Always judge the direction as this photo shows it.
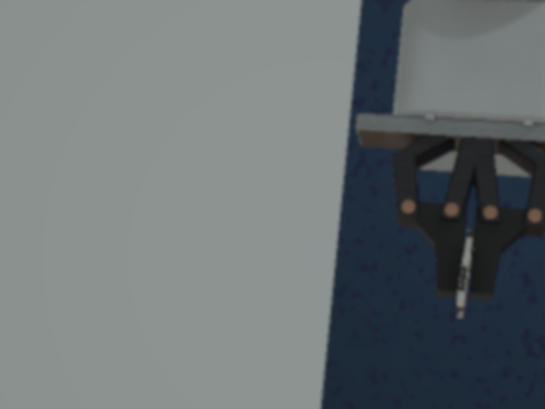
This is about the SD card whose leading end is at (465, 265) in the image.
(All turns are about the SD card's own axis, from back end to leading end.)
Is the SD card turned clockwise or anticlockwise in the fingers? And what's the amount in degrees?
clockwise, 4°
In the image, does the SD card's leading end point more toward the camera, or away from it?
toward
